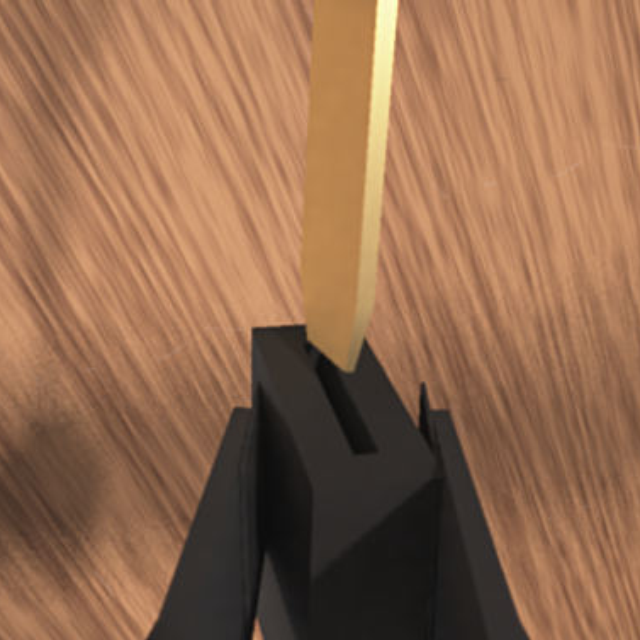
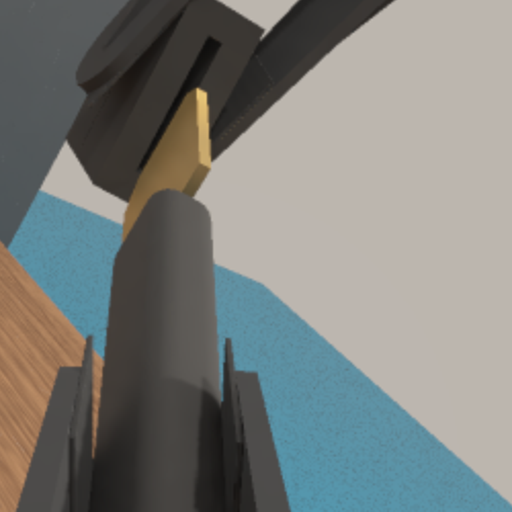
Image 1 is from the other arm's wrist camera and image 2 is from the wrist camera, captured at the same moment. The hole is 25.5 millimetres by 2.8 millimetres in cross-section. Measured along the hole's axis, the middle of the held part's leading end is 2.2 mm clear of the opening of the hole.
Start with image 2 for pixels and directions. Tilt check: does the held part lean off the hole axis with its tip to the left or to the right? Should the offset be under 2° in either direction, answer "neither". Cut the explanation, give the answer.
Right

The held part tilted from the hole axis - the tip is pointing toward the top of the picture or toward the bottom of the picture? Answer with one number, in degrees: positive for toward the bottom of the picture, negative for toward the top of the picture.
-10

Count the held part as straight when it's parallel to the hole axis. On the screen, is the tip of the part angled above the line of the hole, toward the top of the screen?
Yes

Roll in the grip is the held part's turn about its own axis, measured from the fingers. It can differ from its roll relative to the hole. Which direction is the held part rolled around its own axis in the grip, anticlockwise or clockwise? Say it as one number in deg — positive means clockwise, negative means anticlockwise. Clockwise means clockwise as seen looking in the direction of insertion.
28

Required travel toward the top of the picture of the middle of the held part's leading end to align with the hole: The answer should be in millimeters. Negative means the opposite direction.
4.5

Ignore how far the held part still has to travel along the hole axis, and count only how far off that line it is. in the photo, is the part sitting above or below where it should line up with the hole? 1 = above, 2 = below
2
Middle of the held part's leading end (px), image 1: (329, 354)
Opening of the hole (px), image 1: (337, 393)
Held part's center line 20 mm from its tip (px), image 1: (340, 177)
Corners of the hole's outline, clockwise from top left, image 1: (302, 343), (324, 342), (379, 452), (353, 455)
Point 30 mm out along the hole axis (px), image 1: (351, 124)
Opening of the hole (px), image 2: (178, 108)
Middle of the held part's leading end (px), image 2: (164, 138)
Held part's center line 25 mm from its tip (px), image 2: (163, 195)
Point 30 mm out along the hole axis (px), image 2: (217, 139)
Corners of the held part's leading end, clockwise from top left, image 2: (186, 94), (191, 97), (143, 180), (138, 178)
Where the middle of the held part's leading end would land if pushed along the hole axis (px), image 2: (162, 136)
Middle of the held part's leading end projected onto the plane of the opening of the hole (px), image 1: (328, 371)
